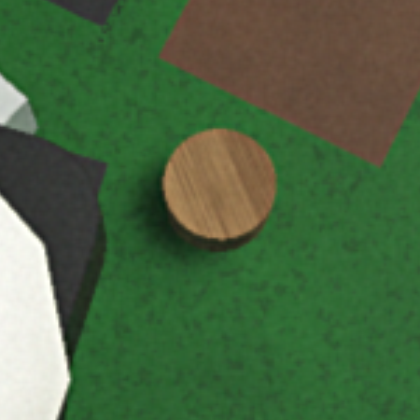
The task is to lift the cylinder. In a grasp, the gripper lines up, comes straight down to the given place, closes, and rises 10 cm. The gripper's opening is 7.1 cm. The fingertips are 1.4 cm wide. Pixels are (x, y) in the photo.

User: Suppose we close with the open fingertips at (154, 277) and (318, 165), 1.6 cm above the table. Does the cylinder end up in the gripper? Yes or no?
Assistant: Yes
